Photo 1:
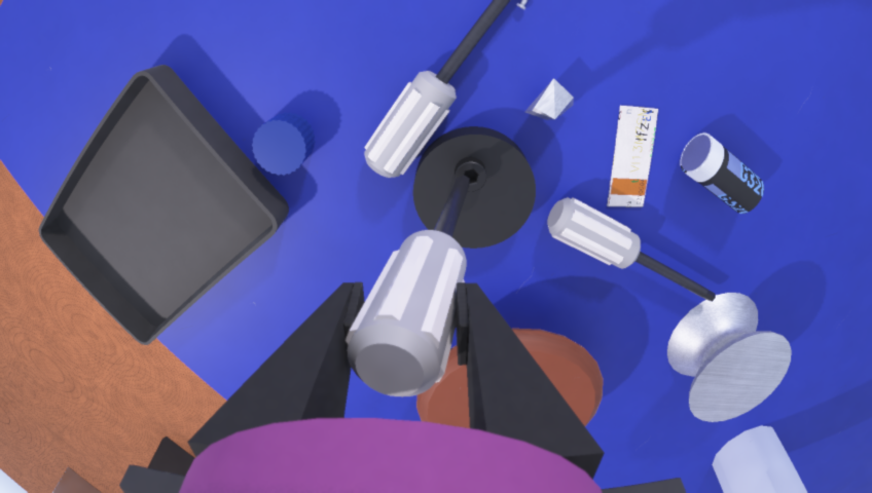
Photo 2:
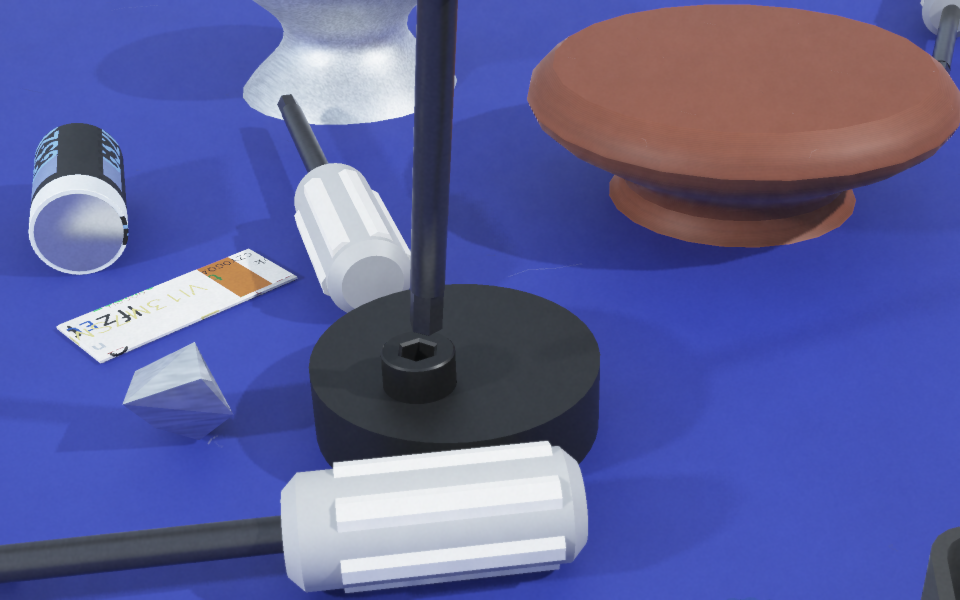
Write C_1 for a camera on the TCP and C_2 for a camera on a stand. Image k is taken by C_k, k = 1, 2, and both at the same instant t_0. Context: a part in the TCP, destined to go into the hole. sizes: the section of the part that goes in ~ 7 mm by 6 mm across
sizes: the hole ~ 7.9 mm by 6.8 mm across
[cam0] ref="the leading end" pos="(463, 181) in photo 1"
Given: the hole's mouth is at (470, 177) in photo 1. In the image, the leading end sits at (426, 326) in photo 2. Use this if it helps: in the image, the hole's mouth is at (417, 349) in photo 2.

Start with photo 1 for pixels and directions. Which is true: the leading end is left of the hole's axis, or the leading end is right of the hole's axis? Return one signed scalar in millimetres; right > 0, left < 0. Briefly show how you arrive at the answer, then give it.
Leading end at (463, 181), hole at (470, 177)
Gap along the axis ≈ 7.6 mm
Pushed straight in, it lands at (462, 175)
Its miss has a component of 7.9 px left
Scale that way ≈ 2.05 px/mm
Offset = 7.9 / 2.05 = 3.9 mm
=> -3.9
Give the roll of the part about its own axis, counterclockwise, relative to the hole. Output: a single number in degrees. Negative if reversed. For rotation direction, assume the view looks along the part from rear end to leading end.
14
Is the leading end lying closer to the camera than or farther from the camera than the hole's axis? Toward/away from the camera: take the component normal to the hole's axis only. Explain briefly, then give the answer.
Photo 1: leading end at (463, 181), hole at (470, 177)
Photo 2: leading end at (426, 326), hole at (417, 349)
Let g be the gap along the axis, d the offset away from photo 1's camera, and s the offset to the right in photo 1
s ≈ -3.9 mm
In photo 1 it looks 1.5 mm out along the axis: 0.35 g + 0.94 d + 0.02 s = 1.5
In photo 2 it looks 4.6 mm out along the axis: 0.84 g + 0.38 d + 0.38 s = 4.6
Solving: g = 7.8 mm, d = -1.2 mm
=> Closer
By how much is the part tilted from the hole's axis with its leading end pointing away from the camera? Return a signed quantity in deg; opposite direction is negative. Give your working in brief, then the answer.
Leading end at (463, 181)
50 mm back along its center line: (446, 223)
If it were straight, that would be at (467, 228)
The difference has a component of 5.9 px closer to the camera
At about 2.39 px/mm, that's 5.9 / 2.39 = 2.5 mm
Its rear end leans asin(2.5 / 50) = 3° that way, so its leading end points farther from the camera
=> 3
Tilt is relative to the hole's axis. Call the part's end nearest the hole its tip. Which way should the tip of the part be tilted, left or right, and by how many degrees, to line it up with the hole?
Left, 8 degrees
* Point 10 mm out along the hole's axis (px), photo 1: (471, 184)
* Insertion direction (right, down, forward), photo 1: [0.02, -0.48, 0.88]
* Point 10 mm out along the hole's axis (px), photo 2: (415, 308)
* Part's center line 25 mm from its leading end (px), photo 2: (429, 225)
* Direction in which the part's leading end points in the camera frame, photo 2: [-0.05, 0.79, 0.61]
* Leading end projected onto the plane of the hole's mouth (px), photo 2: (427, 358)
